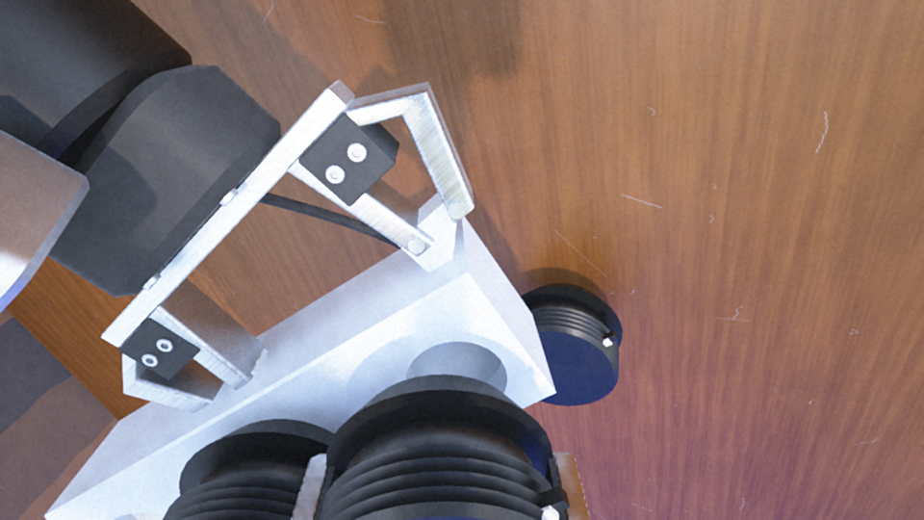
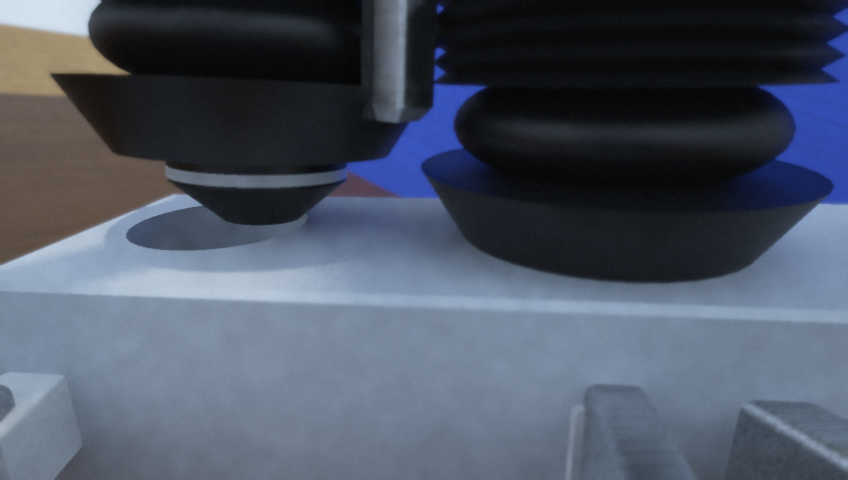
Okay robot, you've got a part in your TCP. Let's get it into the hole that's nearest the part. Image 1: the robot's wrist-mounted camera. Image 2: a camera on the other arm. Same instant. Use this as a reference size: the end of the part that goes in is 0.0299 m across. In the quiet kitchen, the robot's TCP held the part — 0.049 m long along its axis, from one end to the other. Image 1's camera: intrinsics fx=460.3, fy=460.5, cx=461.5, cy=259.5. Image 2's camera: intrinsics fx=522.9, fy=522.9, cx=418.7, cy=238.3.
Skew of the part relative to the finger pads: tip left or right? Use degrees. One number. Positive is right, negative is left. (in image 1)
-1.8

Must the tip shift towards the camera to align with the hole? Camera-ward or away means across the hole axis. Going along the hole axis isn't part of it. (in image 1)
yes

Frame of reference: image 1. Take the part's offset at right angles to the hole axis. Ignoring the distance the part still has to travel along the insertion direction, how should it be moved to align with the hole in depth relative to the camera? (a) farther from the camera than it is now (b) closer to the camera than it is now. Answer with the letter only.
b

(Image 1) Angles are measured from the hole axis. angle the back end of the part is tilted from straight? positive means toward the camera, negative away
-4.8°
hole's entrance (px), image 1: (456, 382)
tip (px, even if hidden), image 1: (440, 397)
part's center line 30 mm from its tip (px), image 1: (440, 494)
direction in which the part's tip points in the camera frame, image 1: [-0.04, -0.54, 0.84]
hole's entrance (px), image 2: (221, 222)
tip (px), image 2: (262, 217)
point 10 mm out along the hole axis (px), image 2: (213, 166)
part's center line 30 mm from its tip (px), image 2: (256, 39)
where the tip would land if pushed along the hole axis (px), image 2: (262, 220)
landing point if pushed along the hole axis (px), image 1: (440, 395)

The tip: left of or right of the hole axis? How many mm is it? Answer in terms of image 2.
right, 7.0 mm

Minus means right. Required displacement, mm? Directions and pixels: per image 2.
7.0 mm
